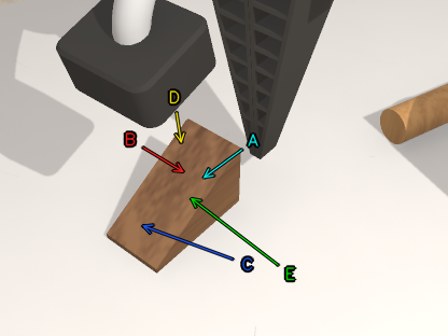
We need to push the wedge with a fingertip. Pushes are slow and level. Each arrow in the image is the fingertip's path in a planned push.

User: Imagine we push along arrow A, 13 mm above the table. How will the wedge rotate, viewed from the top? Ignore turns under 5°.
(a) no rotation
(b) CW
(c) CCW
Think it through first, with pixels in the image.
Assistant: The push goes from [241, 149] to [204, 177].
In the image, it goes mostly left.
The center of mass is at [185, 191].
The push's line passes through the center of mass.
Pushing left, through the center of mass, slides it with almost no turn.
Answer: a
